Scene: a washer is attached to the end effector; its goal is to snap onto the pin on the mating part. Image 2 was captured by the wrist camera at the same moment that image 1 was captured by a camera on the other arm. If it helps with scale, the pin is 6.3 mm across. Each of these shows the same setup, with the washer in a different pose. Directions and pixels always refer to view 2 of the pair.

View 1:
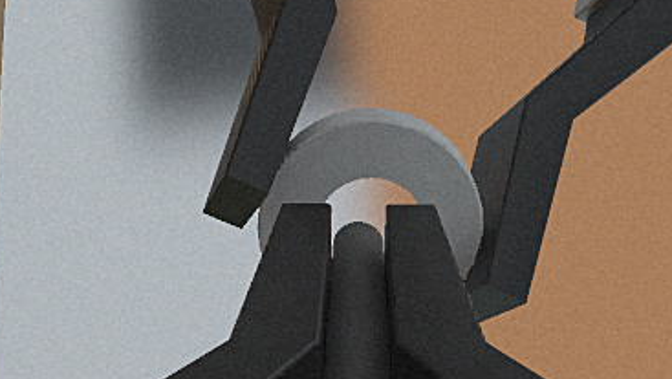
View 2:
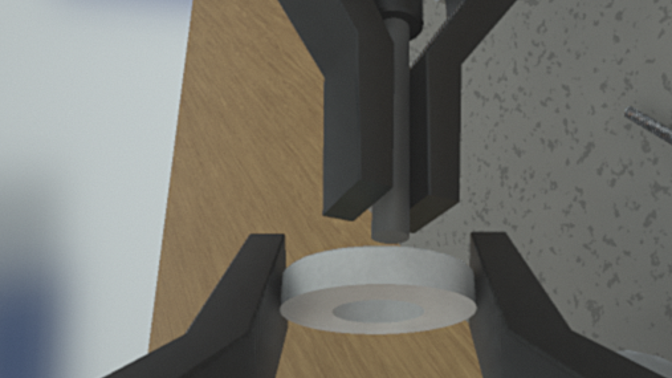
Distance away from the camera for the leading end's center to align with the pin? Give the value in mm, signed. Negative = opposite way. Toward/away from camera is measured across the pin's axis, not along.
0

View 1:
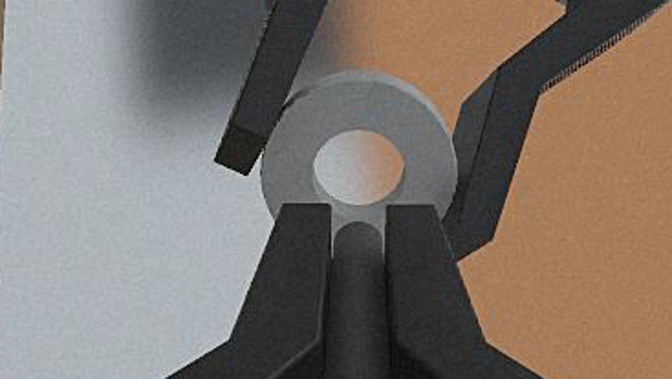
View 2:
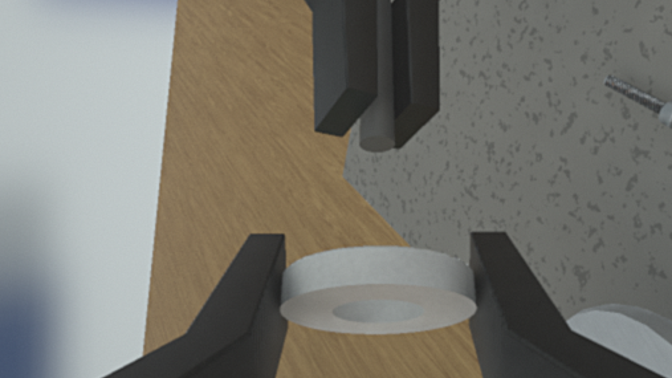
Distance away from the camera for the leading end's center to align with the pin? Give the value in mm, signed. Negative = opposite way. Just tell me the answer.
0
